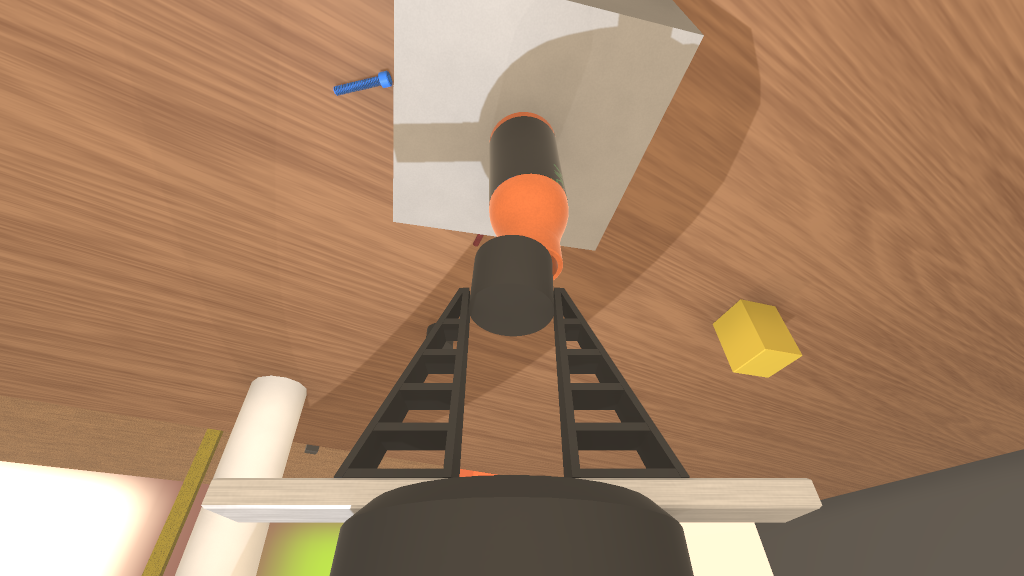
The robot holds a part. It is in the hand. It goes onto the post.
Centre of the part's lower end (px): (513, 263)
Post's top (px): (533, 268)
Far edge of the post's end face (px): (534, 286)
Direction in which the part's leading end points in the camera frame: [0.03, -0.76, 0.64]
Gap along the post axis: 2 mm
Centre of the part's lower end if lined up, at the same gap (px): (534, 272)
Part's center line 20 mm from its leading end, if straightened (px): (515, 309)
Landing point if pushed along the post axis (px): (513, 259)
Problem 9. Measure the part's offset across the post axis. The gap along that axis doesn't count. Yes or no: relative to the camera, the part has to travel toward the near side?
No
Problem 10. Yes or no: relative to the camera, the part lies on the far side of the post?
No
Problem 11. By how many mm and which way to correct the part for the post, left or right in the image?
7 mm right
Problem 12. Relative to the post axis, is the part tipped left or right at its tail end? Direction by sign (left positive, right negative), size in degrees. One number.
4
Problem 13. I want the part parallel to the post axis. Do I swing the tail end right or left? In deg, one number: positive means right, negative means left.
4
